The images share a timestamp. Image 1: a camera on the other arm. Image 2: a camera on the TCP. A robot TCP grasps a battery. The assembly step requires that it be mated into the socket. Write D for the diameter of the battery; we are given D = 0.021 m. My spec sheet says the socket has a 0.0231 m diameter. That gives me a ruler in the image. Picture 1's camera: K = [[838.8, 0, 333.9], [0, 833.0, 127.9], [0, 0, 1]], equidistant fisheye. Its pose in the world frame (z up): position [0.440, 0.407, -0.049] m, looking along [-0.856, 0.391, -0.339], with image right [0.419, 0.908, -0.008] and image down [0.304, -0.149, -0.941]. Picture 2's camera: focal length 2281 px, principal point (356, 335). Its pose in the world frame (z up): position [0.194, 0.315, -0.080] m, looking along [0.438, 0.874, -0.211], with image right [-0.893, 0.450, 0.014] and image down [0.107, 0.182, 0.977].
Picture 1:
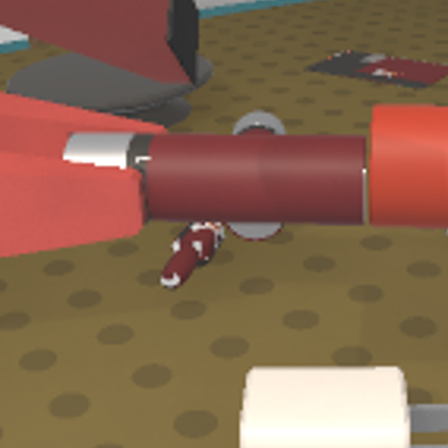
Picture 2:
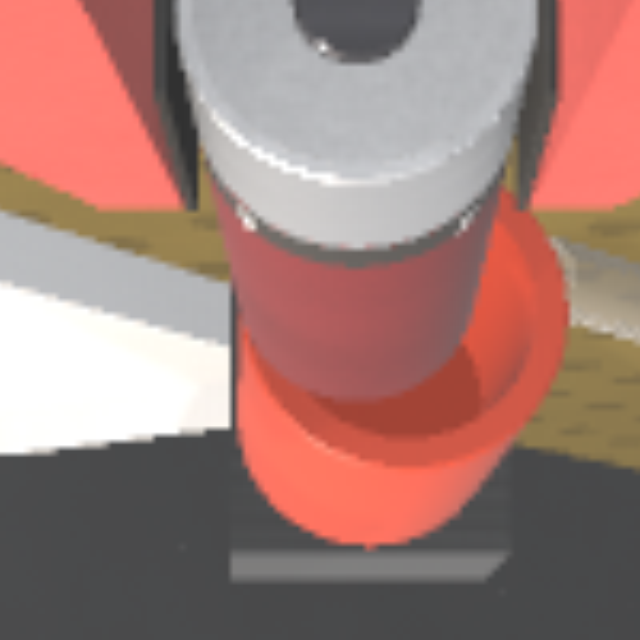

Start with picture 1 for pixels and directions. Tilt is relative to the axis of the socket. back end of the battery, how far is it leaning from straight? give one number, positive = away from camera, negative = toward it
-3°
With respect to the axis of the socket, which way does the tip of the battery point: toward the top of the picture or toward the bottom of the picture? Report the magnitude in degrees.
1° up
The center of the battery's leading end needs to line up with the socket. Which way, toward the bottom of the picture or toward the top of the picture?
Up
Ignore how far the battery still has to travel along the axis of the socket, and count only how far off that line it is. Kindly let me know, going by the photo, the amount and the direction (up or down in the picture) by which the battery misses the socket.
Down, 3.5 mm
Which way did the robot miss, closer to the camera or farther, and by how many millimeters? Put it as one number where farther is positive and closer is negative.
-3.3 mm
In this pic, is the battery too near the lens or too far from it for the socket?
Too near
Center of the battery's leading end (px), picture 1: (365, 180)
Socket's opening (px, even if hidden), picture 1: (372, 165)
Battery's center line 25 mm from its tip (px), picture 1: (258, 179)
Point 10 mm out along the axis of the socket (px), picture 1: (330, 164)
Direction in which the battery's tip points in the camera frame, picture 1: [1.00, 0.01, -0.03]
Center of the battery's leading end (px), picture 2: (356, 283)
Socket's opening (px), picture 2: (405, 308)
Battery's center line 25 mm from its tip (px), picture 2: (356, 209)
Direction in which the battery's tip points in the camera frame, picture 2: [0.00, 0.21, 0.98]
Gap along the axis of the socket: 1.3 mm
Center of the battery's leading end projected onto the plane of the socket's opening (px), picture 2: (355, 286)
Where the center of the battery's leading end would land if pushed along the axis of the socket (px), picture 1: (371, 180)
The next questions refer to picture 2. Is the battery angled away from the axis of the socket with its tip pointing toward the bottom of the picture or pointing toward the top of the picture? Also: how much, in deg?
0°
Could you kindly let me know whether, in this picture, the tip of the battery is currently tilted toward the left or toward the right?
The tip is tilted toward the right.
